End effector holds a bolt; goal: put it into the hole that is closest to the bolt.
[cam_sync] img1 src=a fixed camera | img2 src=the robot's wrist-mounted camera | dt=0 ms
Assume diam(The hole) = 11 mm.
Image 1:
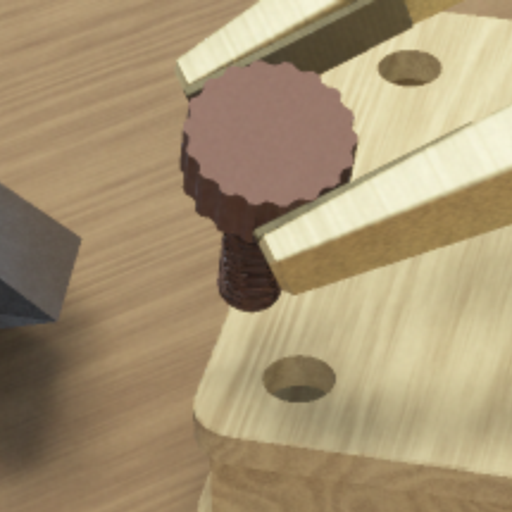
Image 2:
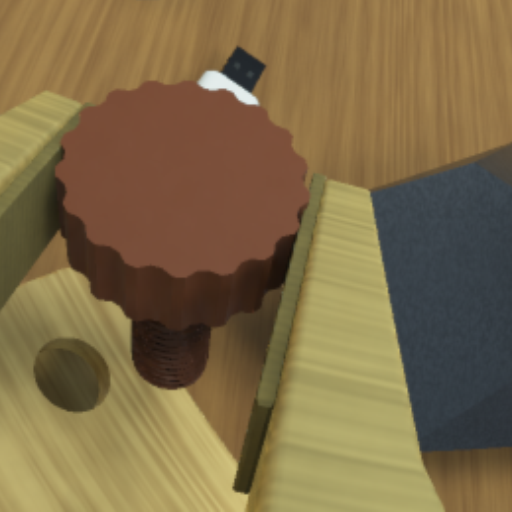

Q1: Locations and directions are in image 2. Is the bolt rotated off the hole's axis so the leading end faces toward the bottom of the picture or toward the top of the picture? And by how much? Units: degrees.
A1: 5° down
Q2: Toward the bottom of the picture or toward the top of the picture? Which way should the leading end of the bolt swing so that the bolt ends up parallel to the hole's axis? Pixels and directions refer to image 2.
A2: Up
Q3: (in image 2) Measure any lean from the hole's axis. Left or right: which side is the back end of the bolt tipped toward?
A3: Left
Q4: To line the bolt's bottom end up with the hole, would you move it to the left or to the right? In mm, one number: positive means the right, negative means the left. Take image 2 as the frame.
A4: -9.4
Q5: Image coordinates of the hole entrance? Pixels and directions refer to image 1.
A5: x=299, y=378
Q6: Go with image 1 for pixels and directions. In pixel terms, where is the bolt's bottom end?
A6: x=249, y=285
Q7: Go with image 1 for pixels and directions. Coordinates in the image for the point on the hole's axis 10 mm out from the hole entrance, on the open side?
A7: x=298, y=326
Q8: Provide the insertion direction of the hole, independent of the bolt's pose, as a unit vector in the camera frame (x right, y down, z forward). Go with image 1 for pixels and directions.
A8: [0.01, 0.72, 0.70]
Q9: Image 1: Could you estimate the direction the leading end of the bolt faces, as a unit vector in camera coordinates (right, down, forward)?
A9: [-0.09, 0.44, 0.89]
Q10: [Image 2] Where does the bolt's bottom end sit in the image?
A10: x=169, y=358
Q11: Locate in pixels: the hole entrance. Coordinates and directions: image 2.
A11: x=72, y=374
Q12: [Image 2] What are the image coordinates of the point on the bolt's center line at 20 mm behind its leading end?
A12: x=174, y=279
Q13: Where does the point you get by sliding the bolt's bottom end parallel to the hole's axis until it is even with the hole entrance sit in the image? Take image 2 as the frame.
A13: x=139, y=380
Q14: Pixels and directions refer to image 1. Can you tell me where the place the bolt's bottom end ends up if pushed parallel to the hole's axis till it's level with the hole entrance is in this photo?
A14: x=252, y=350
